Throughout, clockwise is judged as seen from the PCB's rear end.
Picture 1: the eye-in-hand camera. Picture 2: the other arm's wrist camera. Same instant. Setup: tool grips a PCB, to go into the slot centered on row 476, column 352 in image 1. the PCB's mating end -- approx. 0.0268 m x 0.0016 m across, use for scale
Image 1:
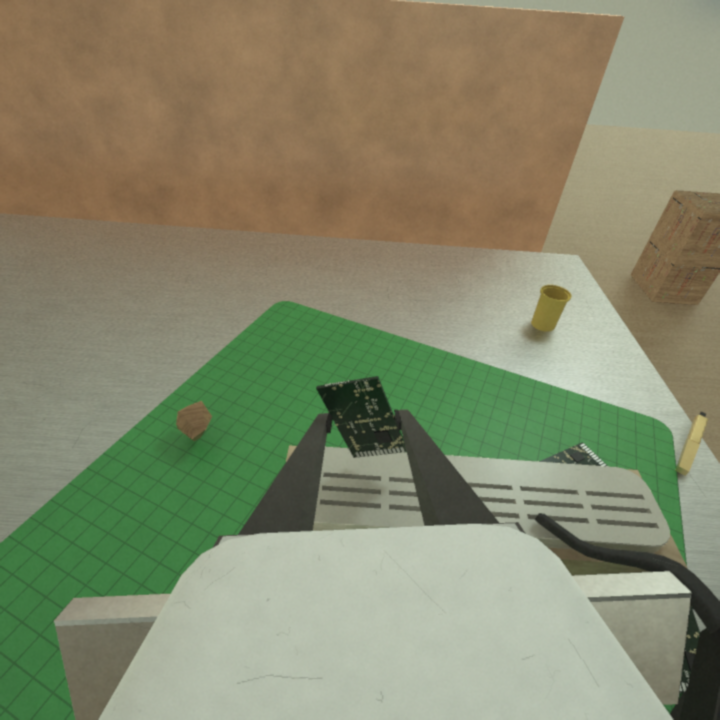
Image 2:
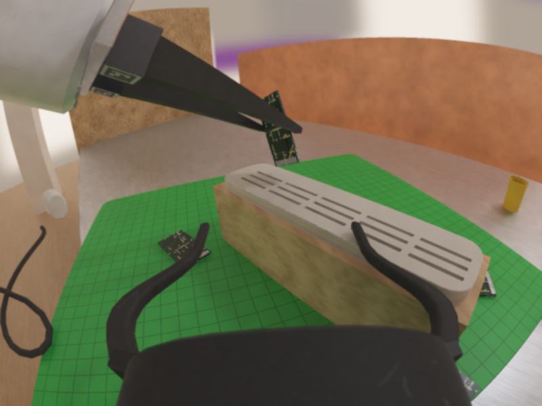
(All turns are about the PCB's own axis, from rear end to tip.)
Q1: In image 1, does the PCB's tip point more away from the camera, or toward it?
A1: Away

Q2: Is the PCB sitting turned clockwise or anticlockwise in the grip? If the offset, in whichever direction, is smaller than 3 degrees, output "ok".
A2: Clockwise
